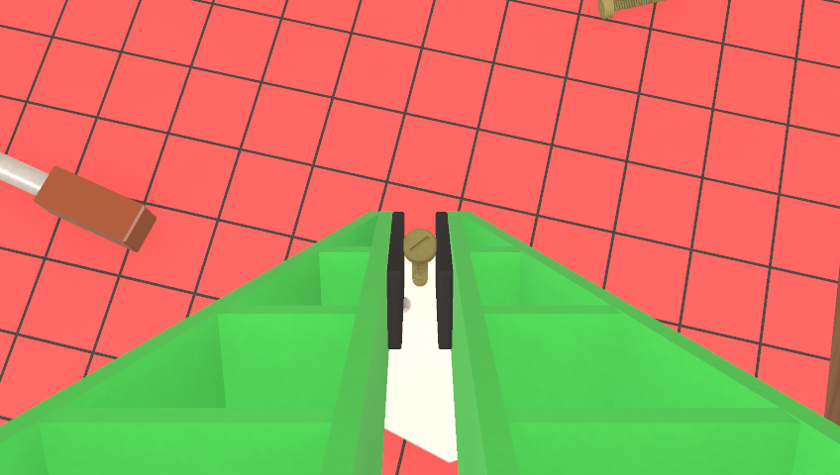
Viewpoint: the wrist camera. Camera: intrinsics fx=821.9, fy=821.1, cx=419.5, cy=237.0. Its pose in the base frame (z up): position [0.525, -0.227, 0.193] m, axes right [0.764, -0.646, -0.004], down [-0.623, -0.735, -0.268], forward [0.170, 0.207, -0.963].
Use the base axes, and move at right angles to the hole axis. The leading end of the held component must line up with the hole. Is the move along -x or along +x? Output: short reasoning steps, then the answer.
Move right ≈ -3.8 mm, along [0.76, -0.65, 0.00]
Move down in the image ≈ 0.0 mm, along [-0.65, -0.76, 0.00]
x: -3.8 × 0.76 + 0.0 × -0.65 = -2.9 mm
=> -x

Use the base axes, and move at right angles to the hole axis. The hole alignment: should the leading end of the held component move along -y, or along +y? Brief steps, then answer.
Move right ≈ -3.8 mm, along [0.76, -0.65, 0.00]
Move down in the image ≈ 0.0 mm, along [-0.65, -0.76, 0.00]
y: -3.8 × -0.65 + 0.0 × -0.76 = 2.5 mm
=> +y

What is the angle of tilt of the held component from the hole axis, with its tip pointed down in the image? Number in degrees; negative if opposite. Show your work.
Tip at [419, 279]
20 mm back along its center line: [419, 248]
If it were straight, that would be at [419, 253]
The difference has a component of 5.5 px up in the image
At about 5.76 px/mm, that's 5.5 / 5.76 = 1.0 mm
Its upper end leans asin(1.0 / 20) = 3° that way, so its tip points down in the image
=> 3

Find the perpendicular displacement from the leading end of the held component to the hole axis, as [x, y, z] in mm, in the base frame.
[-3.0, 2.4, 0.0]

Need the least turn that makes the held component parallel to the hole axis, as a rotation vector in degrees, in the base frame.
[2, -2, 0]
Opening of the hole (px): [402, 304]
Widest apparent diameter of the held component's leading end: 16 px
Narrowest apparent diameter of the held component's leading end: 15 px
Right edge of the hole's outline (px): [410, 304]
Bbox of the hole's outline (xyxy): [395, 296, 410, 311]
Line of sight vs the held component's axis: 15 deg

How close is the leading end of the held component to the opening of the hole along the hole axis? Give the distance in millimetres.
Hard to tell from nearly end-on: probably 20 to 39 mm. A side view would help.
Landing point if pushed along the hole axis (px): [420, 303]
